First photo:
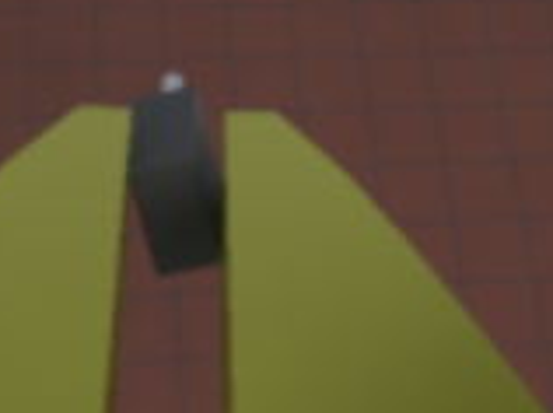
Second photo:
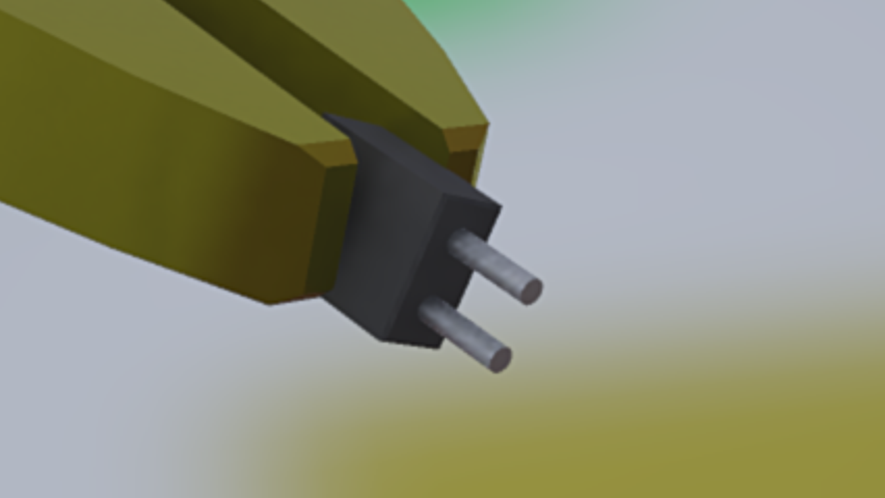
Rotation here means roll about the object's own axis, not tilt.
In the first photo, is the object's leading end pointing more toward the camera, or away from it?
away
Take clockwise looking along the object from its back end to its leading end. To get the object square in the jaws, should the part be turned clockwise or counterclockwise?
clockwise
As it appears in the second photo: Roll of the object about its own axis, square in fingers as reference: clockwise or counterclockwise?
clockwise
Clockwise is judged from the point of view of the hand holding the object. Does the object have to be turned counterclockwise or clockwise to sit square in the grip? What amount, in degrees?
clockwise, 16 degrees
